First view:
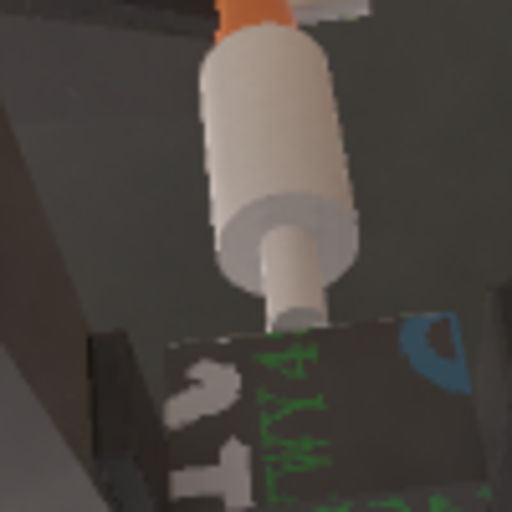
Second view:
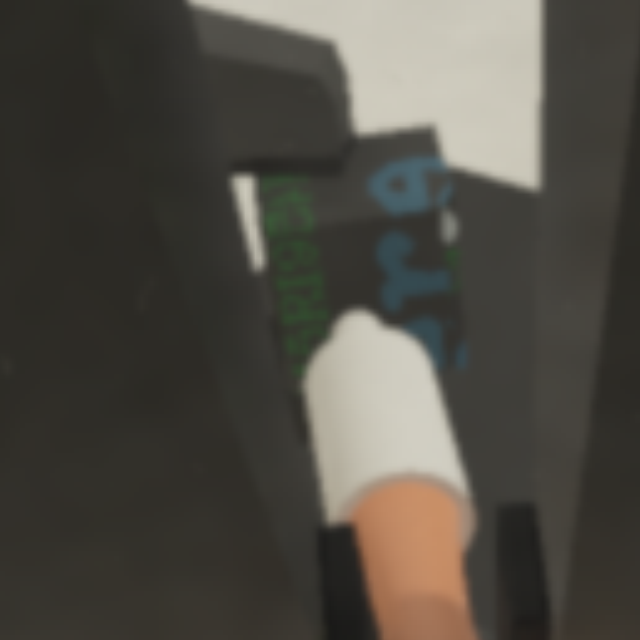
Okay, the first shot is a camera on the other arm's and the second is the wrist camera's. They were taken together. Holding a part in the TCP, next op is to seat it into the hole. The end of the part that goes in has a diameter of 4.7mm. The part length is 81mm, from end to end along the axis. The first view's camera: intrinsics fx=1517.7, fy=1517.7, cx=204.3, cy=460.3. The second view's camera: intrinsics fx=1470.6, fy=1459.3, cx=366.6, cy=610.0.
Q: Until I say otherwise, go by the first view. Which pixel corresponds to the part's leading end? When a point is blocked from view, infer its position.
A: (299, 326)

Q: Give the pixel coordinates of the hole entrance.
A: (358, 384)

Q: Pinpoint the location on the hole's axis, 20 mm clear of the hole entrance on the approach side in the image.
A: (330, 199)

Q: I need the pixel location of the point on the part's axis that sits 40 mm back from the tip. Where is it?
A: (256, 22)

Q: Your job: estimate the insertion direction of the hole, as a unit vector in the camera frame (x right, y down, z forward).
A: [0.06, 0.81, -0.59]

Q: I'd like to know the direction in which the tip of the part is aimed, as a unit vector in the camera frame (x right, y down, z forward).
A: [0.06, 0.78, -0.62]

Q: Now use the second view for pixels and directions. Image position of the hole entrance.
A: (359, 332)

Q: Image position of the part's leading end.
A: (356, 332)

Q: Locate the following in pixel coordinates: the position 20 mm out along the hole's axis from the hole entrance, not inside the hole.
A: (376, 446)

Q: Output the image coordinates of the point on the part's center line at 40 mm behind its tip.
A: (418, 596)

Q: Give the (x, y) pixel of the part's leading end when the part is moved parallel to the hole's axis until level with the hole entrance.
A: (352, 299)

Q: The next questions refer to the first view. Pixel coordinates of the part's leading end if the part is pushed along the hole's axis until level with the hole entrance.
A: (306, 387)

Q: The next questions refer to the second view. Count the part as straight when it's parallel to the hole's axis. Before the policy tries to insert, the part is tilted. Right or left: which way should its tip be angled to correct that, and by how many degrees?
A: Right, 3 degrees

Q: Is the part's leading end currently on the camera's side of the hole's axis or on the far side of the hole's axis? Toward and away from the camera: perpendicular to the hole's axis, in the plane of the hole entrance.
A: camera's side

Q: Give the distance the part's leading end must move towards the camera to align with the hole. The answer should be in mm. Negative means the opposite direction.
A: -4
